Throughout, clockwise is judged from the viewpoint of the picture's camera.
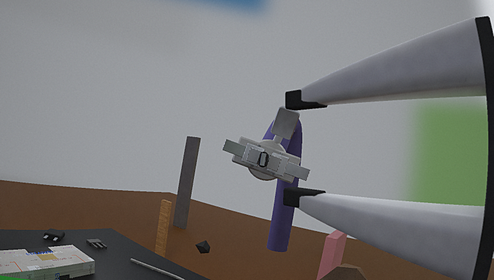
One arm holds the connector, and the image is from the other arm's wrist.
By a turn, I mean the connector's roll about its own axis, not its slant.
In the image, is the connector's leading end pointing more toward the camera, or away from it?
Toward

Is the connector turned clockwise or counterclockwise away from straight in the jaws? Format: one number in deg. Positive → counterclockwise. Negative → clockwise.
11
